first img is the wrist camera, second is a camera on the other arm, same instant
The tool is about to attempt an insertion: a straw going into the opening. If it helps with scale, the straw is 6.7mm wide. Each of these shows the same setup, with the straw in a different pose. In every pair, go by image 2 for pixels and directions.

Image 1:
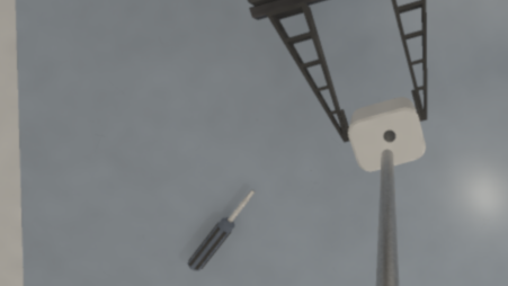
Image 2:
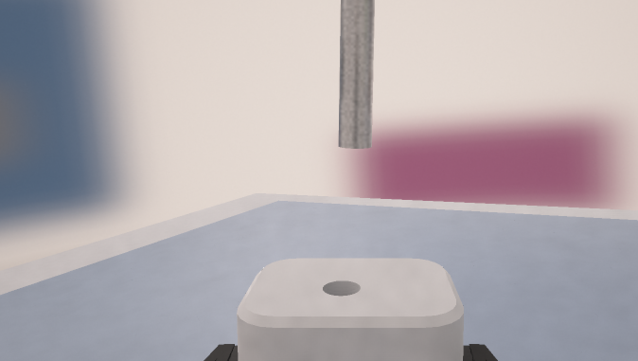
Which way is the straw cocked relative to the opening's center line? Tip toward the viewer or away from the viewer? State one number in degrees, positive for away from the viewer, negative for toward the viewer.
0
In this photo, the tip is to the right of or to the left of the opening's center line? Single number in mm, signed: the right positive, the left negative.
2.8

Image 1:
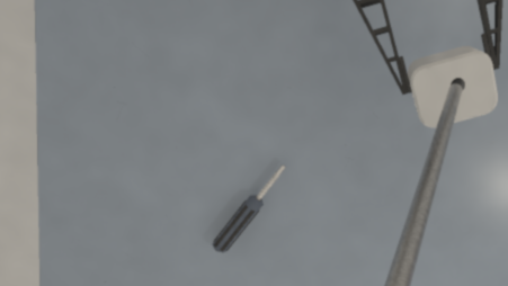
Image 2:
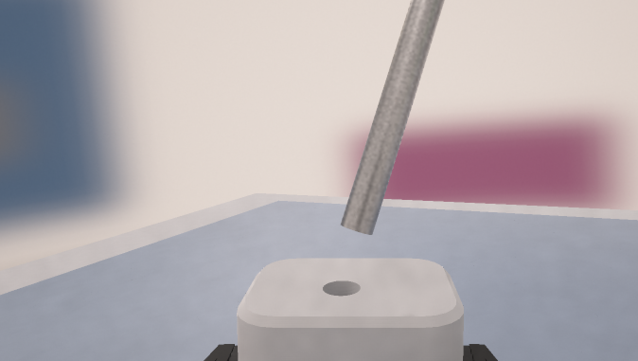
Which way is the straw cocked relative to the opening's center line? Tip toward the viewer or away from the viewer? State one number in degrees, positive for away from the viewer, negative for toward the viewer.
-10
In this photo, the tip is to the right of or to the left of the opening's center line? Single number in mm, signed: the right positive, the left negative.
3.0

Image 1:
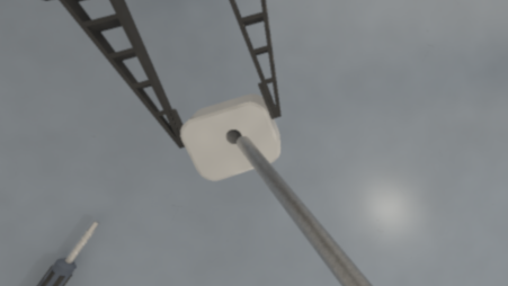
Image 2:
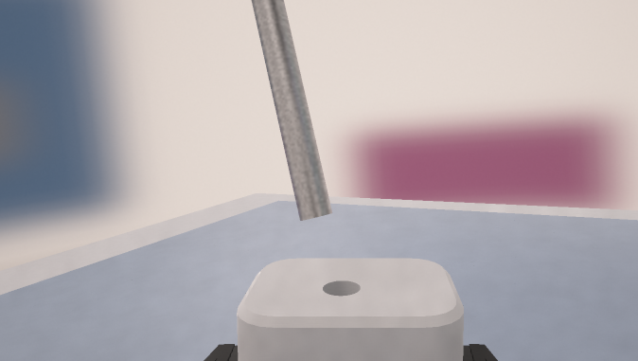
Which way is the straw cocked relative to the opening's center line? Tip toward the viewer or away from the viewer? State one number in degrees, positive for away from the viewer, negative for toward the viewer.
-13
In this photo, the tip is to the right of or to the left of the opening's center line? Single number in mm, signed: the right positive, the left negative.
-5.0

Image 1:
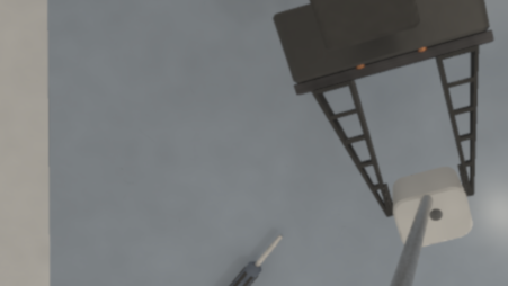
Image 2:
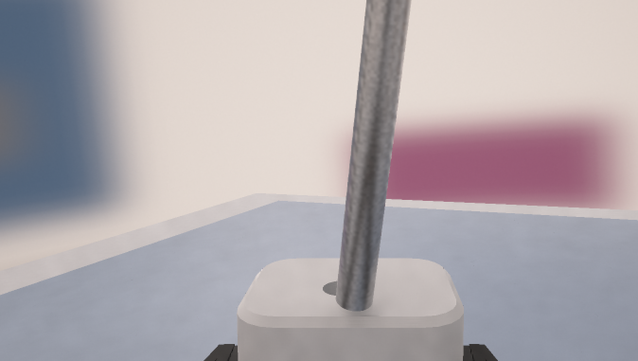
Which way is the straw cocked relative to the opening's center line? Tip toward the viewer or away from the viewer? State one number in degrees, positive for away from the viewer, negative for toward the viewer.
12
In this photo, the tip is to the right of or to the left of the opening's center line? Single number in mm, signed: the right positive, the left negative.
2.4

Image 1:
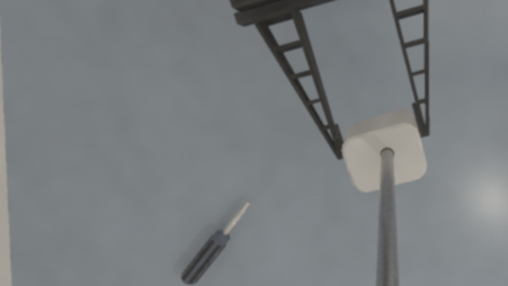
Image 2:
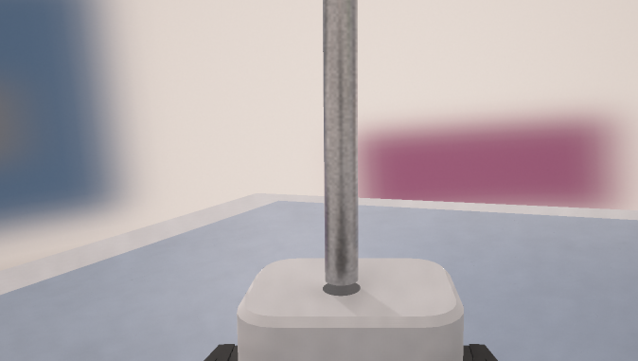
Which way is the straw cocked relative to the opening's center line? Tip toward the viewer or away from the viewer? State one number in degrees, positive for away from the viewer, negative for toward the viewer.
0
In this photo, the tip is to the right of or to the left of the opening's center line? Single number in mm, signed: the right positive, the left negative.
0.0
